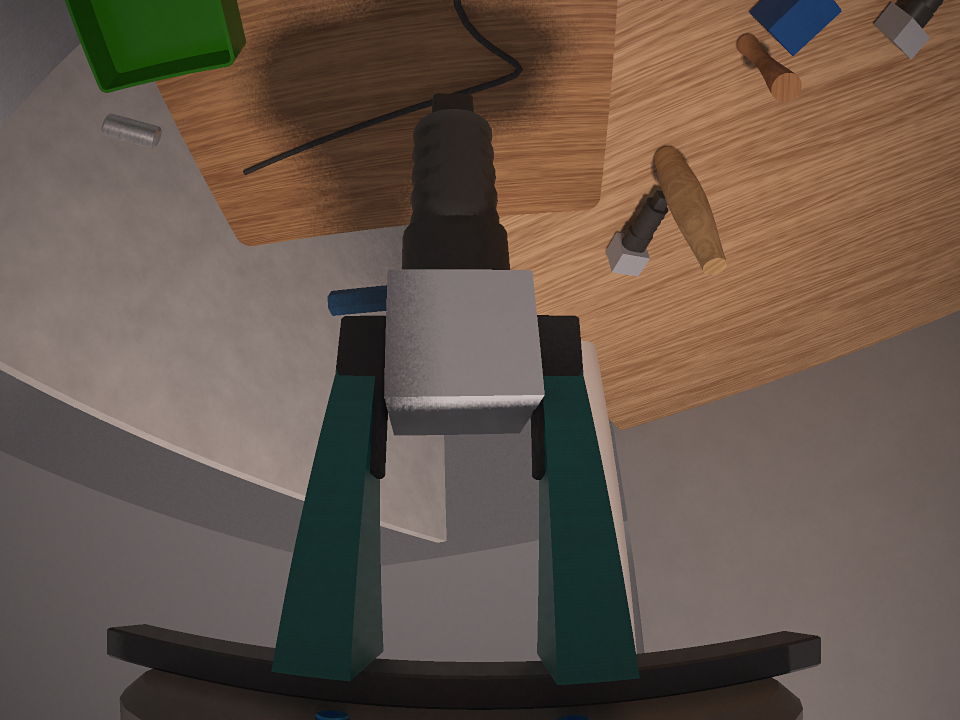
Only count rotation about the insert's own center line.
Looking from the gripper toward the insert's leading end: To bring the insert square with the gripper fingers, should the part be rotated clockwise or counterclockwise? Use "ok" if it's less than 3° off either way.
counterclockwise
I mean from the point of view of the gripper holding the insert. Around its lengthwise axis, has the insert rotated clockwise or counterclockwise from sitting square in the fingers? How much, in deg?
5° clockwise
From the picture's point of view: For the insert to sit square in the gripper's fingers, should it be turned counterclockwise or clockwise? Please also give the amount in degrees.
5° counterclockwise
